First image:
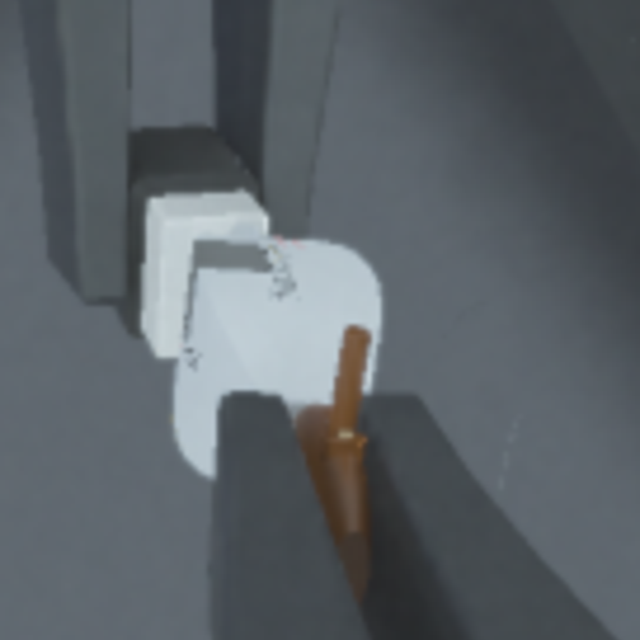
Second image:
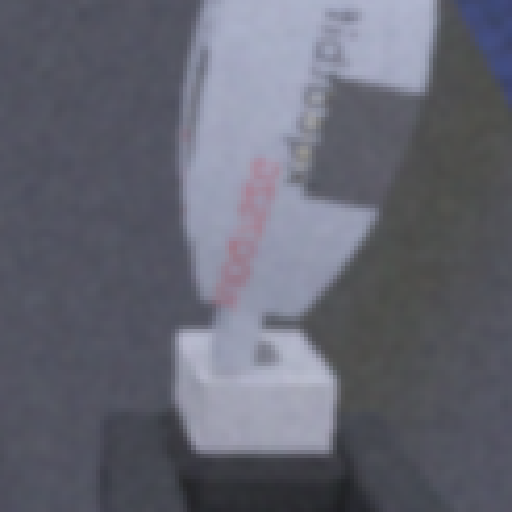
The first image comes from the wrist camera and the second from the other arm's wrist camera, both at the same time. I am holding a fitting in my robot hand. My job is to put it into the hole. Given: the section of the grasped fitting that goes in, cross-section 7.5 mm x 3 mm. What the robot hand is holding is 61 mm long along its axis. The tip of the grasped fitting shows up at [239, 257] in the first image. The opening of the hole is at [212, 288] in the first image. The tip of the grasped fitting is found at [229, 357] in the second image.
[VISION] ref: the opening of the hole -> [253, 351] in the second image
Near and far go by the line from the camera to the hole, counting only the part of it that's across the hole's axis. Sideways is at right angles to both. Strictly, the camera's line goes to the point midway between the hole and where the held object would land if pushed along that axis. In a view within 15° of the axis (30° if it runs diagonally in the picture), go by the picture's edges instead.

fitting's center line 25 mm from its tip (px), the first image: [275, 363]
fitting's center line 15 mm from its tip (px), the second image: [273, 177]
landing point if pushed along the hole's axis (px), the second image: [229, 362]
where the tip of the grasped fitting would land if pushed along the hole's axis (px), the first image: [238, 255]

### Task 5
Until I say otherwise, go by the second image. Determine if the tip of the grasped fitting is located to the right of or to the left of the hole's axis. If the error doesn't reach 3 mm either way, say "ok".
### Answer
ok

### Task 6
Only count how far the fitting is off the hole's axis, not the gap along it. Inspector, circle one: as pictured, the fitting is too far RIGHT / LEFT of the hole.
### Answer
Left

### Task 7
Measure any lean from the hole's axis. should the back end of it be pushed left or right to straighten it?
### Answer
left

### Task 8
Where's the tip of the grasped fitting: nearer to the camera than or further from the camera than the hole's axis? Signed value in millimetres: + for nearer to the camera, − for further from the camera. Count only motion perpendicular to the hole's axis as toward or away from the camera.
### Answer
4

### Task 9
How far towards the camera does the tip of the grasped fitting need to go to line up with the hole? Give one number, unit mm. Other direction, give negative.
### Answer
-4

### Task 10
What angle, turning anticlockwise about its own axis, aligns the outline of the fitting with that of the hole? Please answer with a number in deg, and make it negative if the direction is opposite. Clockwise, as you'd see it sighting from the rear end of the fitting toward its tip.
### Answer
4

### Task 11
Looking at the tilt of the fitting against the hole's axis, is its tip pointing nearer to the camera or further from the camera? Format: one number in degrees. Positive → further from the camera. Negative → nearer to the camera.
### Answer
0

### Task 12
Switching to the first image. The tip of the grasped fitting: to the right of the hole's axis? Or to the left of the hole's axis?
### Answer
right

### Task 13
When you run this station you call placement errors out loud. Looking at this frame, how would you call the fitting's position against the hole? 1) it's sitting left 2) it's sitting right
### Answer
2

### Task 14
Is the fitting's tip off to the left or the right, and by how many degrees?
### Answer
The right, 7°

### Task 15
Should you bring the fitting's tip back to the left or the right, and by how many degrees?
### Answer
The left, 7°

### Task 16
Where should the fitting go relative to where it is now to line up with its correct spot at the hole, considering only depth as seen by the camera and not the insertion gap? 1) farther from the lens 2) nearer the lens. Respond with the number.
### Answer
1

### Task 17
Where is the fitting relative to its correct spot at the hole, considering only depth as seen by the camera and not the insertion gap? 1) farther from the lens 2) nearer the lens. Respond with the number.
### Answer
2
